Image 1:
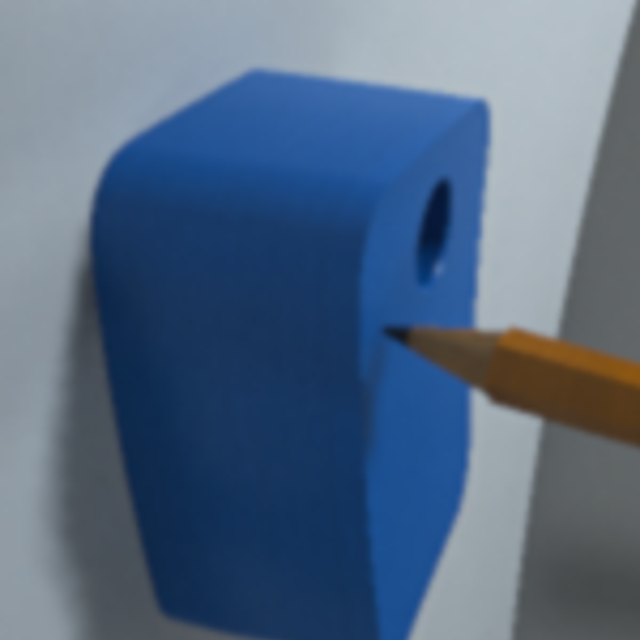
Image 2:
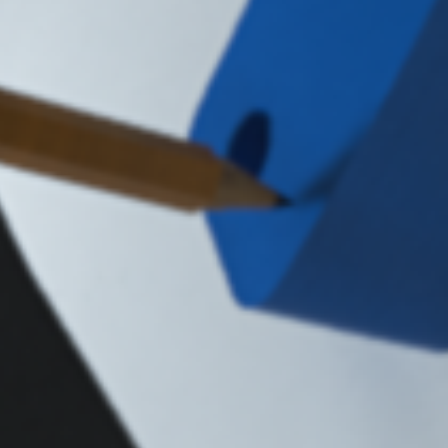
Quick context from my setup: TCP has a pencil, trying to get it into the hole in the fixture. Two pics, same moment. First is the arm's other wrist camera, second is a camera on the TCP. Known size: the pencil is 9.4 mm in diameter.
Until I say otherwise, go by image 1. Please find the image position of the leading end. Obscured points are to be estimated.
[384, 329]
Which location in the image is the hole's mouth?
[435, 234]
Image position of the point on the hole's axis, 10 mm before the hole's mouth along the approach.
[503, 246]
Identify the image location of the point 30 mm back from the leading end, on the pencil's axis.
[612, 397]
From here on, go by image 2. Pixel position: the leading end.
[291, 204]
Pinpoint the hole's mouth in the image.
[246, 152]
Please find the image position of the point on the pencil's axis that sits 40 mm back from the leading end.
[43, 137]
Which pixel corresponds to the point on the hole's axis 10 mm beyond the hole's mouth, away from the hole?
[191, 135]
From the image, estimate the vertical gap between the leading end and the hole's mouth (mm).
0.2 mm
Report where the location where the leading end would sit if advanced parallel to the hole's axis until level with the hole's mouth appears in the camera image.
[292, 204]
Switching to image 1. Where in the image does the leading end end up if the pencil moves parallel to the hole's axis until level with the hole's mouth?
[382, 328]
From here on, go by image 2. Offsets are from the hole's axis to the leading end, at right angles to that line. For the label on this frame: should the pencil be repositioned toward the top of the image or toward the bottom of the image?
Top
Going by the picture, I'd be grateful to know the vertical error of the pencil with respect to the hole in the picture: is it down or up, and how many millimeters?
Down, 5.3 mm
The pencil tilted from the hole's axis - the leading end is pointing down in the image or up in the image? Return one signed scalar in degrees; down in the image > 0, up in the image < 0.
-1
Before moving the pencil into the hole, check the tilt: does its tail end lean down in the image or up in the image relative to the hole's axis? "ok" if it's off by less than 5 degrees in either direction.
ok
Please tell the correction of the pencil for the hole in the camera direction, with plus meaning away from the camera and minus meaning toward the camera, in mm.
+19.7 mm
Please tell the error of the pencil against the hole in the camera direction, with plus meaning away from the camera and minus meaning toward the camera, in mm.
-19.7 mm
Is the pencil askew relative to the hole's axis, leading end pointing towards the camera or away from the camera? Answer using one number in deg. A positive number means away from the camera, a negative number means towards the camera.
+8
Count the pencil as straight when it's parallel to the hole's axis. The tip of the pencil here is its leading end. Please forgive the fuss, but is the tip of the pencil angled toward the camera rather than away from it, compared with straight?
No
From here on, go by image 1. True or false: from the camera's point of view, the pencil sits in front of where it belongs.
True
